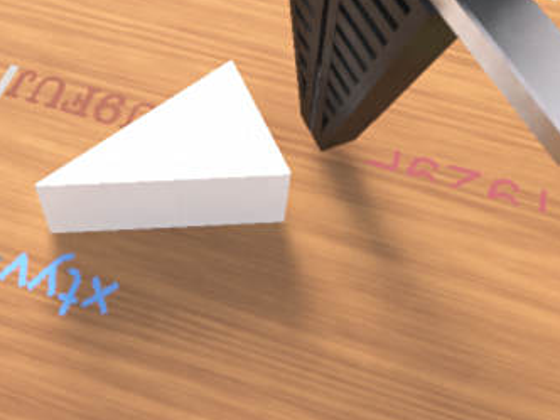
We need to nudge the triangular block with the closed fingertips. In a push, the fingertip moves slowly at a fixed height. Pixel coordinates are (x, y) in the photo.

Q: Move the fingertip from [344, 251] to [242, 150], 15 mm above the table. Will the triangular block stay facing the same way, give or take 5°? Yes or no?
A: No
